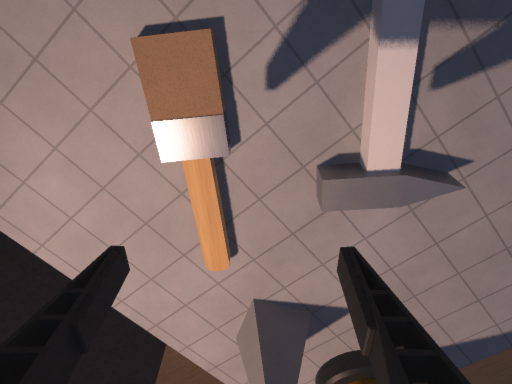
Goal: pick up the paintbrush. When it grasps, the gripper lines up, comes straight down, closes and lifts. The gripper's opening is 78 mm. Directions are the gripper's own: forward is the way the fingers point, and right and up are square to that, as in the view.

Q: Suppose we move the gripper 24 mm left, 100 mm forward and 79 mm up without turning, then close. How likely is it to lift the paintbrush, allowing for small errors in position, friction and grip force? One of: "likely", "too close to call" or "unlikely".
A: unlikely
